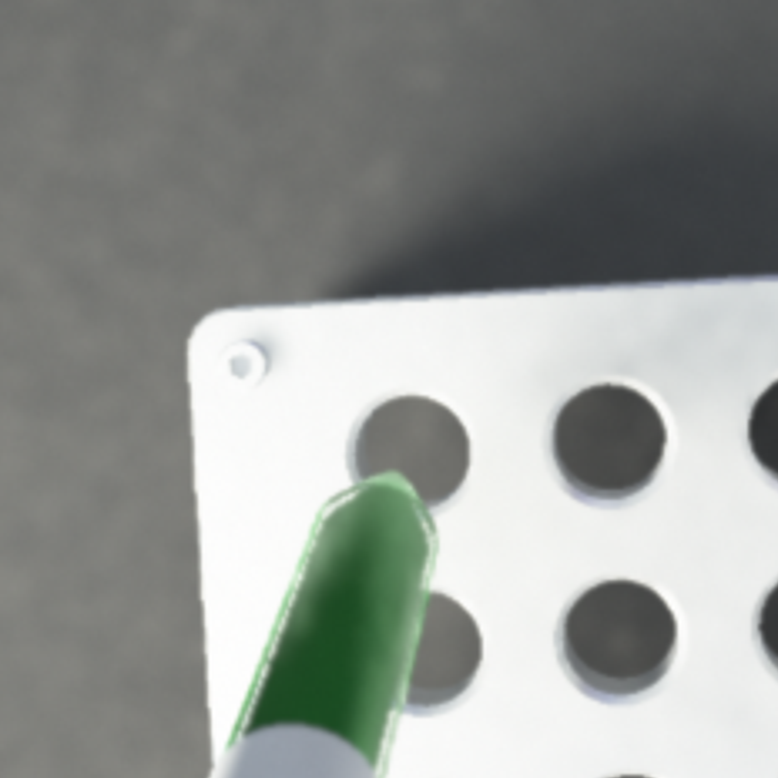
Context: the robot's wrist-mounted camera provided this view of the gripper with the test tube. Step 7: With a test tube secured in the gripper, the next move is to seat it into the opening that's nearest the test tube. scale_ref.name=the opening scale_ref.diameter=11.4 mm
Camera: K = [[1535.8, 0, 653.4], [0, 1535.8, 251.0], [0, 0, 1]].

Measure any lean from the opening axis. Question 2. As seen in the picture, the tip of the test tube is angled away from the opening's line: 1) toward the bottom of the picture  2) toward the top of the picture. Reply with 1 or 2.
2
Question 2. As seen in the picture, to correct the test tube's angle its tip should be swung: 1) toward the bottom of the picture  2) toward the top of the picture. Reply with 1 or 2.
1
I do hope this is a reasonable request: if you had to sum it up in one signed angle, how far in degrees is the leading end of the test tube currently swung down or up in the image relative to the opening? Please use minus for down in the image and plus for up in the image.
+19°
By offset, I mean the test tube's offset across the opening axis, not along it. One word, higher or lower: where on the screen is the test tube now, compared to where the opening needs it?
lower
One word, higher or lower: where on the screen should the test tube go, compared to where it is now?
higher
